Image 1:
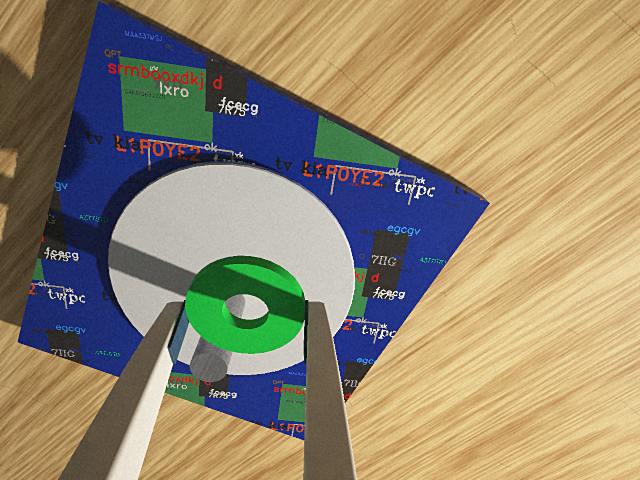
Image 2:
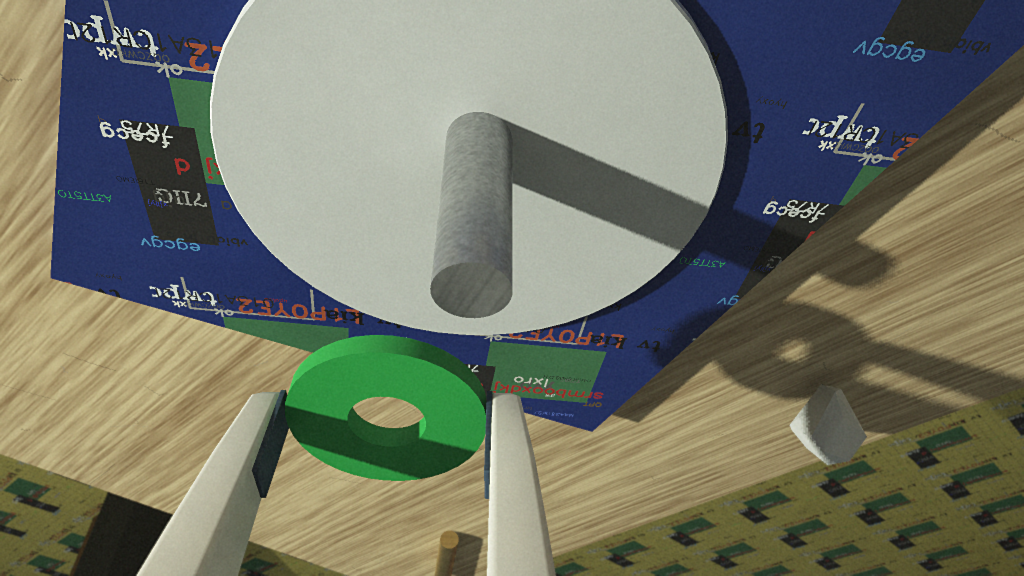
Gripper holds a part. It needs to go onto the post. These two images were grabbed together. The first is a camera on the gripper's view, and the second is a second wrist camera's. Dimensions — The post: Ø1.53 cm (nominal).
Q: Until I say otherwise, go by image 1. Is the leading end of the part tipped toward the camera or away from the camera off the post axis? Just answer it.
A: toward
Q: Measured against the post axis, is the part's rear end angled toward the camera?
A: no
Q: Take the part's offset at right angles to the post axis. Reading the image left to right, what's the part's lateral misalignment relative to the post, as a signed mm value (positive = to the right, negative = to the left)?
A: +7.0 mm
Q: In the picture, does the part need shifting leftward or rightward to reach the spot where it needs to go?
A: It needs shifting leftward.
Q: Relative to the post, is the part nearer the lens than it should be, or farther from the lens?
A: Nearer
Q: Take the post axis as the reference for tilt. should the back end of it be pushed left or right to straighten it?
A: left
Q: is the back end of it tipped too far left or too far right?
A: right
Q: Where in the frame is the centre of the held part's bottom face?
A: (247, 302)
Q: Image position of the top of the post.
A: (208, 367)
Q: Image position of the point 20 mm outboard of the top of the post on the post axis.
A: (195, 407)
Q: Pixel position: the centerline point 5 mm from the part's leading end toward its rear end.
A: (245, 312)
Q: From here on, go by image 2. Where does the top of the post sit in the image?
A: (471, 291)
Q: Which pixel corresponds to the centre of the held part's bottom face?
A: (389, 403)
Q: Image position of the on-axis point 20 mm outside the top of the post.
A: (466, 379)
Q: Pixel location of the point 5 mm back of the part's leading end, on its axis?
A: (386, 422)
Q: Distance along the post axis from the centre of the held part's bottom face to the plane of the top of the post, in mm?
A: 2.5 mm
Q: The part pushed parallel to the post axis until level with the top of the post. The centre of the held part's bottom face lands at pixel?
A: (391, 394)
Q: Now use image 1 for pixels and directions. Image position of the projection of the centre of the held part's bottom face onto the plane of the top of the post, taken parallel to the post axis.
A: (248, 298)
